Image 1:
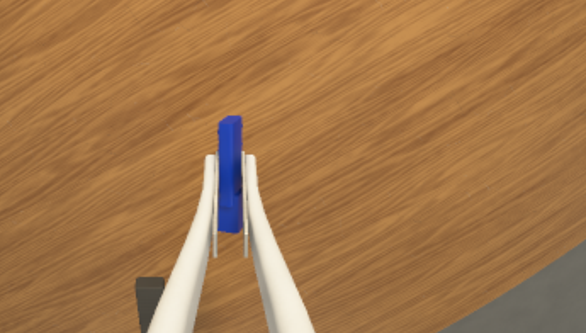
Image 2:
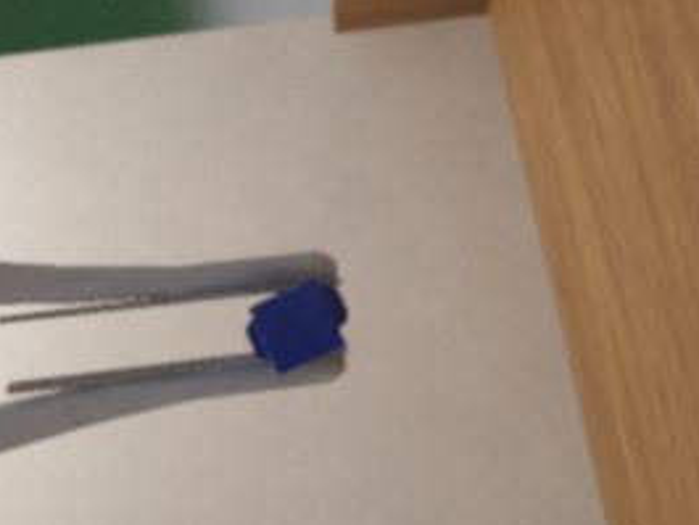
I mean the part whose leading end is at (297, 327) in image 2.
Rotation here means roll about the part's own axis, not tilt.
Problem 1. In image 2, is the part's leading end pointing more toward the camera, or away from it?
Toward
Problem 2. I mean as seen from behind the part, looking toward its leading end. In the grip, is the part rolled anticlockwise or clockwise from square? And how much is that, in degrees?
Clockwise, 19°
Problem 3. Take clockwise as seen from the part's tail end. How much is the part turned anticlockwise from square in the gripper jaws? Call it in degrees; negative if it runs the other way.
-19
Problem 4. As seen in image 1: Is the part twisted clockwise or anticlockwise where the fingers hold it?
Clockwise
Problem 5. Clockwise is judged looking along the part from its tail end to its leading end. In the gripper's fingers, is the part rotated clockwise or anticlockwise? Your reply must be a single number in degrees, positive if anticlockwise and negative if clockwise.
-19
